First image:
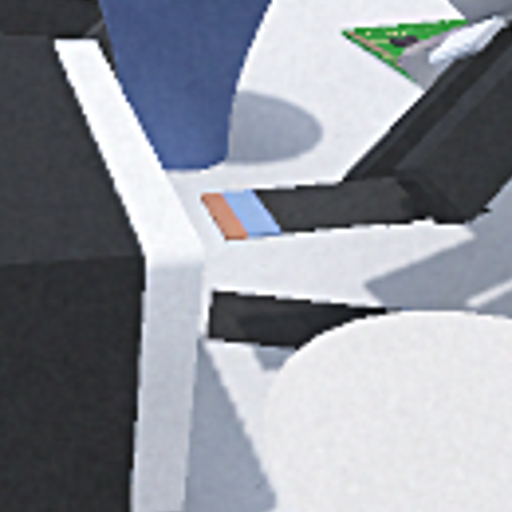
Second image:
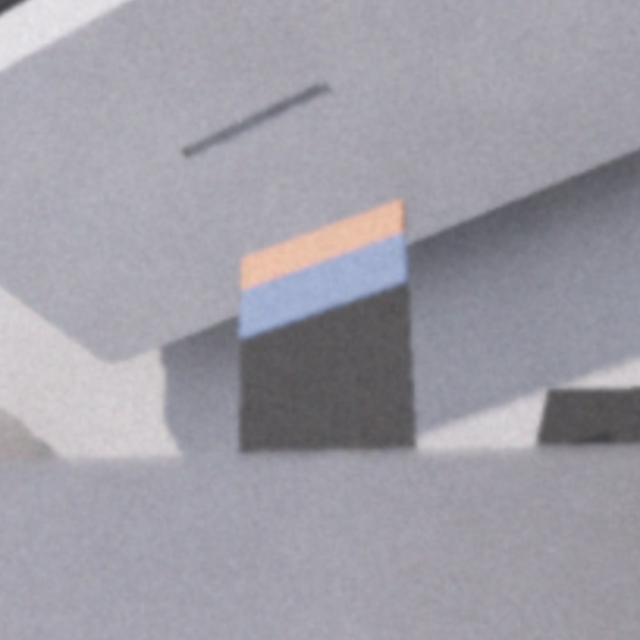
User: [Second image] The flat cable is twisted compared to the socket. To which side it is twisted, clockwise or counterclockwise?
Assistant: Clockwise
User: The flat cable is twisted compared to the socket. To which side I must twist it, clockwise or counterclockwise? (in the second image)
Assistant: Counterclockwise
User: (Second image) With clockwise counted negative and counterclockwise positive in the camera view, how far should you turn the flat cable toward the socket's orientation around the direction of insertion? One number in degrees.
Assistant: +3°
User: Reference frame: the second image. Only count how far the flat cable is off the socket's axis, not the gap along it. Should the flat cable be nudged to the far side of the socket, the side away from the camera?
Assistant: Yes
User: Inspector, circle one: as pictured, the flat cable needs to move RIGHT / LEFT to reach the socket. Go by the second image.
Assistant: Left
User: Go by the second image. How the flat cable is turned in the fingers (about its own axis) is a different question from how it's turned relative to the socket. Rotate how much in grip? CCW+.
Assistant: -27°
